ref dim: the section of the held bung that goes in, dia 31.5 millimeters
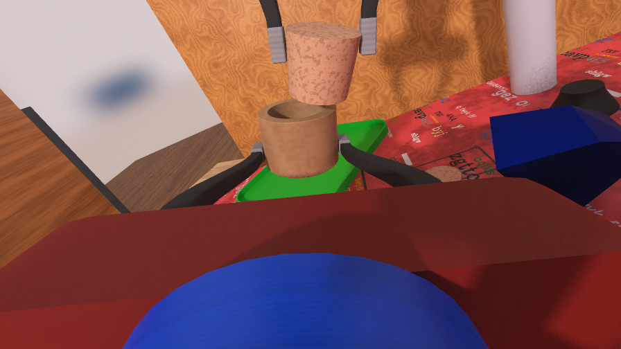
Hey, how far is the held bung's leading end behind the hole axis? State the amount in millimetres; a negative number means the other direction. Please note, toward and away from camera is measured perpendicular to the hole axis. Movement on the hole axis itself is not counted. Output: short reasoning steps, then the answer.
Leading end at (318, 92), hole at (296, 108)
Gap along the axis ≈ 10.0 mm
Pushed straight in, it lands at (319, 111)
Its miss has a component of 5.6 px toward the viewer
Scale that way ≈ 0.58 px/mm
Offset = 5.6 / 0.58 = 9.7 mm
Answer: -9.7
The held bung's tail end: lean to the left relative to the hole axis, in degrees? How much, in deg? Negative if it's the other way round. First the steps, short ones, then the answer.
Leading end at (318, 92)
20 mm back along its center line: (321, 50)
If it were straight, that would be at (314, 49)
The difference has a component of 6.4 px to the right
At about 2.17 px/mm, that's 6.4 / 2.17 = 2.9 mm
Its tail end leans asin(2.9 / 20) = 8° that way, so its leading end points to the left
Answer: -8
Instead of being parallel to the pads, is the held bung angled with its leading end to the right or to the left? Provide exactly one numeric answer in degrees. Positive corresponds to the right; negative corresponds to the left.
-9
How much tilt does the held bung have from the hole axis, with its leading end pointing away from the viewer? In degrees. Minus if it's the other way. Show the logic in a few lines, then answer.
If it were straight, the held bung would be seen about 76° from end-on
It's seen about 68° from end-on
Its tail end leans 76 - 68 = 8° toward the viewer, so its leading end points away from the viewer
Answer: 8
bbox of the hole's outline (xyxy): [267, 100, 325, 118]
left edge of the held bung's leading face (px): (288, 91)
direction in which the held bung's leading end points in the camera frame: [-0.07, 0.79, 0.61]
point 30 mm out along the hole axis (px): (289, 49)
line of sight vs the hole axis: 73 deg
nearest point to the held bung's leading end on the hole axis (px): (294, 90)
